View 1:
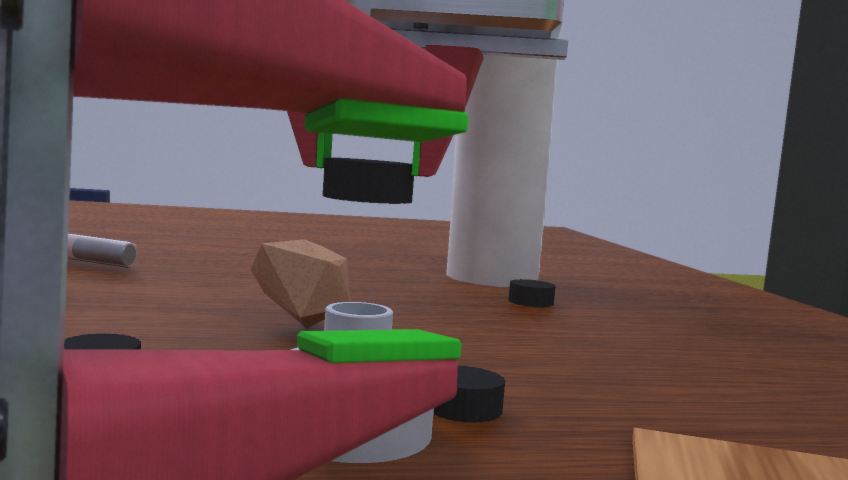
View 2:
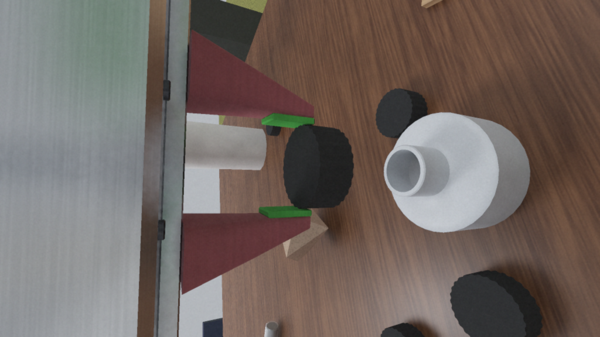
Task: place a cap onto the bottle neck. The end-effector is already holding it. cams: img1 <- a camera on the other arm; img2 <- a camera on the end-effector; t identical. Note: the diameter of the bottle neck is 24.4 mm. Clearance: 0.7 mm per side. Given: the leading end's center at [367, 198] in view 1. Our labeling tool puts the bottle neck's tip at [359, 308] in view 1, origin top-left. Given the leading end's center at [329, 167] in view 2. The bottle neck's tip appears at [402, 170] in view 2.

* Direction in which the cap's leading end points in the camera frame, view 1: [-0.08, 0.99, 0.12]
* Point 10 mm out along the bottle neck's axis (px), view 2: [386, 170]
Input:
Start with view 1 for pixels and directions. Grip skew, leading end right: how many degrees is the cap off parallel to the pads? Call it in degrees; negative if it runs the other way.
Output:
0.0
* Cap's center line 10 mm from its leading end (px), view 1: [369, 170]
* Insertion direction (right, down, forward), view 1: [-0.08, 0.99, 0.13]
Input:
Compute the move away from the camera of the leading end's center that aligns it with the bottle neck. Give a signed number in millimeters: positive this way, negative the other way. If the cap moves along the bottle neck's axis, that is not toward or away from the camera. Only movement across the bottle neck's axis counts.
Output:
-1
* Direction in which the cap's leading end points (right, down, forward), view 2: [0.90, 0.03, 0.44]
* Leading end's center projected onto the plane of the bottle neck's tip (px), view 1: [360, 308]
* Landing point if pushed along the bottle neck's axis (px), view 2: [401, 170]
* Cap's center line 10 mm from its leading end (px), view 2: [307, 166]
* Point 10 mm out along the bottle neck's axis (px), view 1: [361, 281]
